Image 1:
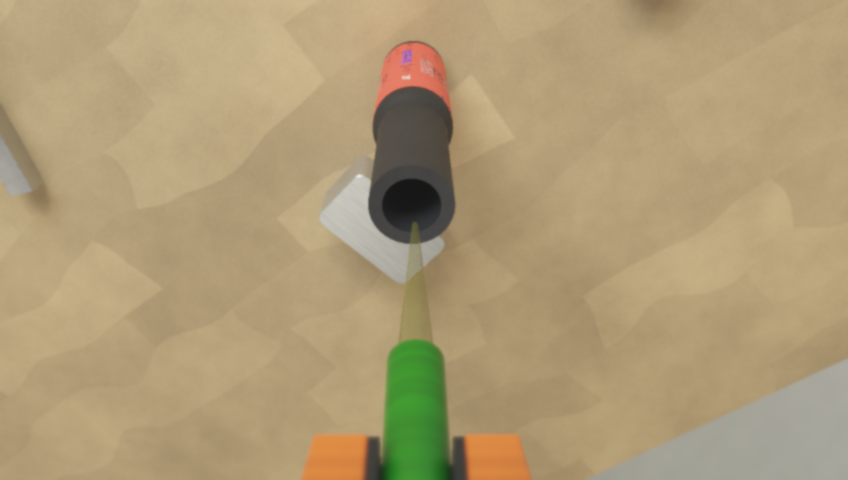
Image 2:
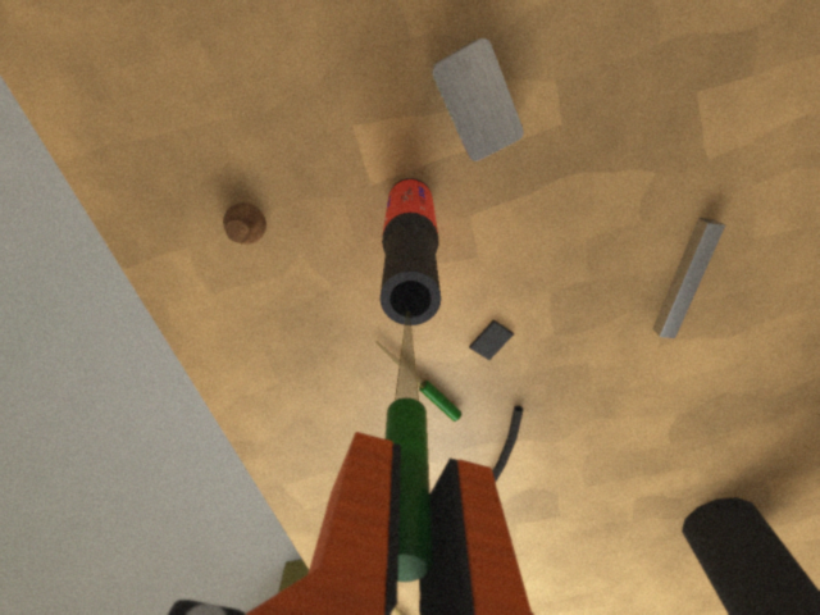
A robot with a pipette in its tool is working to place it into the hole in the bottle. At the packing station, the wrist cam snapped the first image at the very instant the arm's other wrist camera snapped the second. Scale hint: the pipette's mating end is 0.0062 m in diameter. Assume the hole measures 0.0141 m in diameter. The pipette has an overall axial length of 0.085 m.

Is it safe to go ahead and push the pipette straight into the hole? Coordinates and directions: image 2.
Yes. It's lined up and straight, so guide it straight in.
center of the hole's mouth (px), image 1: (411, 205)
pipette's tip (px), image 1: (415, 224)
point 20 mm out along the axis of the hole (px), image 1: (411, 247)
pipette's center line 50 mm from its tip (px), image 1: (415, 371)
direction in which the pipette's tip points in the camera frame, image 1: [0.00, -0.48, 0.88]
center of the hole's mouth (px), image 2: (410, 299)
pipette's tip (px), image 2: (408, 312)
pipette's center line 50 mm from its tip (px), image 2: (406, 420)
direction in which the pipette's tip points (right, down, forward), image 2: [0.00, -0.48, 0.88]
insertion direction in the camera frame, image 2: [0.00, -0.48, 0.88]
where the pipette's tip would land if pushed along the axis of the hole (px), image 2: (408, 298)
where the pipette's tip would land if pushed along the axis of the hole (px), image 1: (415, 205)
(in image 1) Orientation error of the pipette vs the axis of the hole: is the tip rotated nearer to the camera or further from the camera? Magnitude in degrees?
0 degrees
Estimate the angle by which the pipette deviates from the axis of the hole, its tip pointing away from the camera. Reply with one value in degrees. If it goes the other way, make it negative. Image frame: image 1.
0
